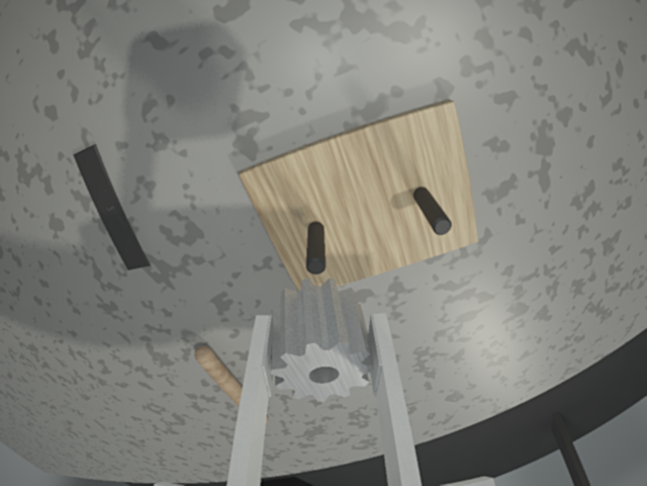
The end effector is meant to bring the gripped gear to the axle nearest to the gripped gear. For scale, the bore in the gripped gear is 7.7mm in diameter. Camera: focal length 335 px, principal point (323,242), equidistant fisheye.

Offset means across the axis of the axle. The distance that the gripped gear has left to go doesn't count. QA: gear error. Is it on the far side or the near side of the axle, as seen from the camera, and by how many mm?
Far side, 3.0 mm
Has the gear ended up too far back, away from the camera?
Yes
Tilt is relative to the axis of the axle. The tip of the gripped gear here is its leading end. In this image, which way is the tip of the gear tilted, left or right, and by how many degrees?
Left, 4 degrees
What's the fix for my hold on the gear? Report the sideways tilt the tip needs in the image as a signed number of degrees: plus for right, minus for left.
4°
